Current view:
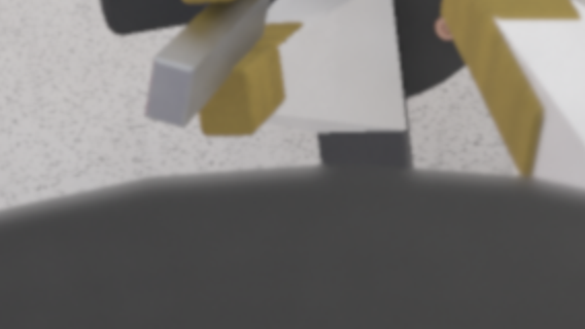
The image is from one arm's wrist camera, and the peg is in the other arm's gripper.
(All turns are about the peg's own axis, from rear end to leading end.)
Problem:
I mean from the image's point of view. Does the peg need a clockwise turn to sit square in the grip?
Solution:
no

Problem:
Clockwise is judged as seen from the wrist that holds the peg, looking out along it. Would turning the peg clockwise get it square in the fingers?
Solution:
yes

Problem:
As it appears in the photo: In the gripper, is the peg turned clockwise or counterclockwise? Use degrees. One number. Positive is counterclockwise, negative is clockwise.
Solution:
-19.6

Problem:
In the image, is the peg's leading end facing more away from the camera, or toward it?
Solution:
toward

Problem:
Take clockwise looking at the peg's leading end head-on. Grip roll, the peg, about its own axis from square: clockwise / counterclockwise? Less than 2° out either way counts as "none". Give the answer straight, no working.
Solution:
clockwise
